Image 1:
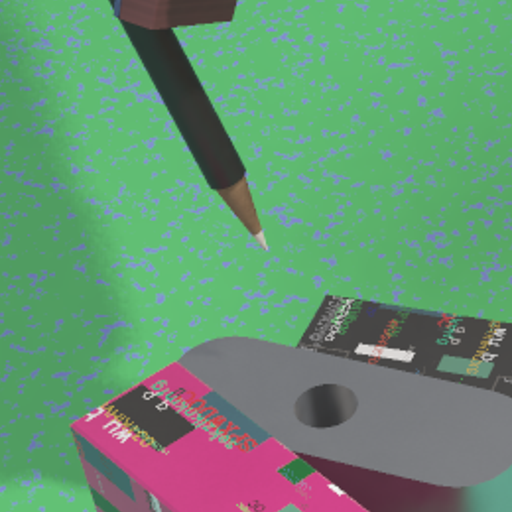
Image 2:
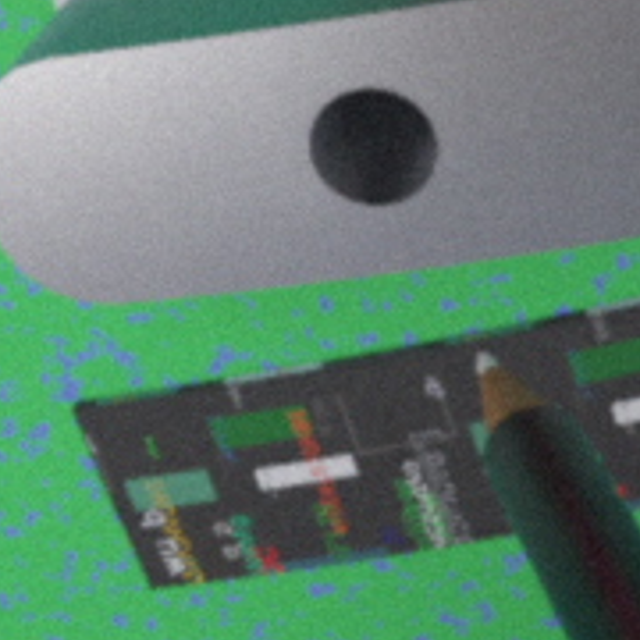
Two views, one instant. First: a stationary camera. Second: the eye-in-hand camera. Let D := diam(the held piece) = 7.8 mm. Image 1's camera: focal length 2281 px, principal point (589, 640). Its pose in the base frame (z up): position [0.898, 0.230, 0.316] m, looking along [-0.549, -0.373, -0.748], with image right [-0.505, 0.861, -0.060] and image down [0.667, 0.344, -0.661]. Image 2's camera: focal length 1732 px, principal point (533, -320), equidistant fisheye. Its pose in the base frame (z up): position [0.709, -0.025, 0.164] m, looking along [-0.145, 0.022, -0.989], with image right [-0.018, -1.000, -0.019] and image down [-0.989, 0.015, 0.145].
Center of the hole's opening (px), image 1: (325, 405)
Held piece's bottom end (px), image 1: (265, 248)
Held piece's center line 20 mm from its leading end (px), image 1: (221, 165)
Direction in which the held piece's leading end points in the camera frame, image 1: [0.33, 0.67, 0.66]
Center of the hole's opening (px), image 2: (373, 147)
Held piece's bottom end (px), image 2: (482, 355)
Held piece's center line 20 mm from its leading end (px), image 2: (542, 467)
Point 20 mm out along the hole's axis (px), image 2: (349, 236)
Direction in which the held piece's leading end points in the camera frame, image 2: [-0.25, -0.06, 0.97]
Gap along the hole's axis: 3.2 cm
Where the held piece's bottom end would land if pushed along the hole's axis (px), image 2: (496, 194)
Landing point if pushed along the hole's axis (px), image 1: (291, 372)
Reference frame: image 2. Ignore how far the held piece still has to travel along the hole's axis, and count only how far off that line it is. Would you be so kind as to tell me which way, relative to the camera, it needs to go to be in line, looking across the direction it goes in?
Toward the camera
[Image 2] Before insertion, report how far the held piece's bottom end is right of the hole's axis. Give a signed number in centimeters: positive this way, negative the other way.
1.3
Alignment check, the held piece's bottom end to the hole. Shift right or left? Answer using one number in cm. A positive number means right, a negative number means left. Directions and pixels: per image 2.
-1.3
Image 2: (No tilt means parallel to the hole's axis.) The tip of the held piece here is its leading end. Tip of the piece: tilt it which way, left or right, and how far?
14° to the right
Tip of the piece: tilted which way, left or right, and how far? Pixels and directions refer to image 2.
14° to the left
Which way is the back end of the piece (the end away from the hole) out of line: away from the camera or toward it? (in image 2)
Toward it
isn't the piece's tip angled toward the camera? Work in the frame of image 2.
no
